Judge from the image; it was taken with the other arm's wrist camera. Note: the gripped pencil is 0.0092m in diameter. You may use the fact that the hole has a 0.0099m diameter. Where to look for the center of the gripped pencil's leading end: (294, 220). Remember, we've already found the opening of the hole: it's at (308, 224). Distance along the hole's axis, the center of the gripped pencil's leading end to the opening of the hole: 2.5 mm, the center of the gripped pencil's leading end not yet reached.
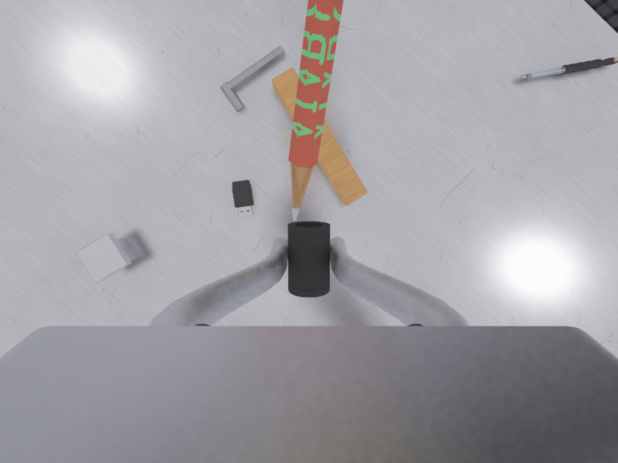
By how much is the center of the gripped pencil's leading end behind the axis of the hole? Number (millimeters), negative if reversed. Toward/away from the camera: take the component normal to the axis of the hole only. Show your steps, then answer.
Leading end at (294, 220), hole at (308, 224)
Gap along the axis ≈ 2.5 mm
Pushed straight in, it lands at (294, 227)
Its miss has a component of 3.1 px toward the viewer
Scale that way ≈ 0.53 px/mm
Offset = 3.1 / 0.53 = 5.8 mm
Answer: -5.8

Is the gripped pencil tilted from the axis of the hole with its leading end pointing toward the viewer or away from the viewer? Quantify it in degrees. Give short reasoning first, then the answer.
If it were straight, the gripped pencil would be seen about 80° from end-on
It's seen about 60° from end-on
Its rear end leans 80 - 60 = 20° toward the viewer, so its leading end points away from the viewer
Answer: away, 20°

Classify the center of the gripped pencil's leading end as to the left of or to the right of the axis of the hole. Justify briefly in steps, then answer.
Leading end at (294, 220), hole at (308, 224)
Gap along the axis ≈ 2.5 mm
Pushed straight in, it lands at (294, 227)
Its miss has a component of 14.6 px to the left
Scale that way ≈ 2.88 px/mm
Offset = 14.6 / 2.88 = 5.1 mm
Answer: left

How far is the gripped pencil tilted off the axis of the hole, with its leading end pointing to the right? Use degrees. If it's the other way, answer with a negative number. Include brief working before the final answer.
Leading end at (294, 220)
50 mm back along its center line: (316, 68)
If it were straight, that would be at (293, 65)
The difference has a component of 22.3 px to the right
At about 3.34 px/mm, that's 22.3 / 3.34 = 6.7 mm
Its rear end leans asin(6.7 / 50) = 8° that way, so its leading end points to the left
Answer: -8
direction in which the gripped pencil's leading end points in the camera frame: [-0.14, 0.84, 0.52]
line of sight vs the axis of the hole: 80°
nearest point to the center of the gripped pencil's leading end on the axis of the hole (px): (308, 217)
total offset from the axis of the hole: 7.7 mm
